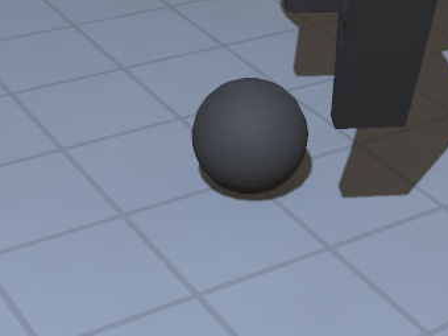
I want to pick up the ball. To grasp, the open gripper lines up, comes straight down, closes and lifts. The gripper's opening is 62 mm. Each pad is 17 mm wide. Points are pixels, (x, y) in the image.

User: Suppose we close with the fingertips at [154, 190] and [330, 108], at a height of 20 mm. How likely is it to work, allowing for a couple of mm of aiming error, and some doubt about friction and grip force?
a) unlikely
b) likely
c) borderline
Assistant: c
